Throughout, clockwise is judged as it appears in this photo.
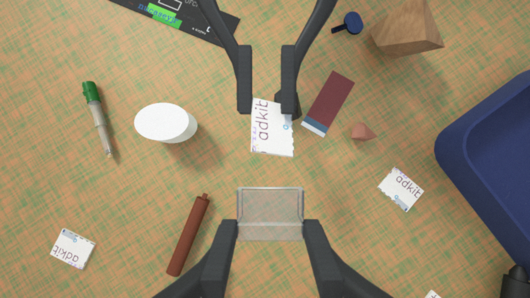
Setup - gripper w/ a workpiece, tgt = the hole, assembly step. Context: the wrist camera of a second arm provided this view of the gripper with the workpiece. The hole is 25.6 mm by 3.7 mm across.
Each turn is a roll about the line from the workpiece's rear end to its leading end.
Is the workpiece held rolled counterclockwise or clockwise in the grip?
Clockwise
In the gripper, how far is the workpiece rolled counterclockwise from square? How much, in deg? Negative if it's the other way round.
-22
